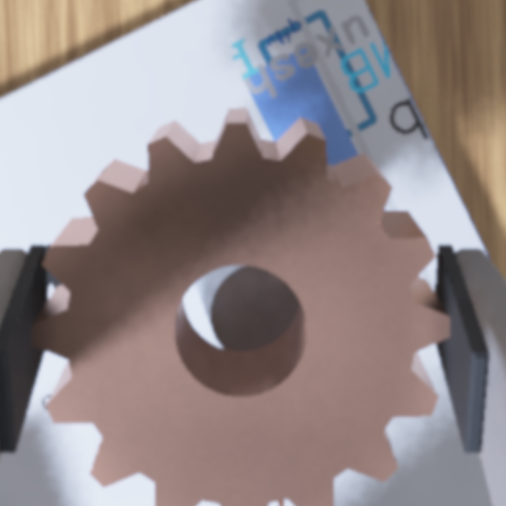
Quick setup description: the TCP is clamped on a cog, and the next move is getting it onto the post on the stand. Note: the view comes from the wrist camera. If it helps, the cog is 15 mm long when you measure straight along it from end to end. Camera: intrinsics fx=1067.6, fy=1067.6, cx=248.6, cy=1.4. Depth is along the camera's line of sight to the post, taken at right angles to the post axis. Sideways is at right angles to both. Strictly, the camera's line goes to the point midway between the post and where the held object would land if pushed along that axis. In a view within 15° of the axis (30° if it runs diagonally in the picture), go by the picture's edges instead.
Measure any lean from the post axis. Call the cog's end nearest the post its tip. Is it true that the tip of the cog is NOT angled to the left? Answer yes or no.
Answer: yes
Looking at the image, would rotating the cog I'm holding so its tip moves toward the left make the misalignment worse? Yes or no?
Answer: No
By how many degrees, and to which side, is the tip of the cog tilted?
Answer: 7.9° to the right
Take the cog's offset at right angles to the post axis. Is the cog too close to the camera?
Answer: Yes.
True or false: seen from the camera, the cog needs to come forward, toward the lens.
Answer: False
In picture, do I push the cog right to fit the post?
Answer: Yes
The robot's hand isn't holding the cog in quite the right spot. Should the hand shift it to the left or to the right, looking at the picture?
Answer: It should shift it to the right.
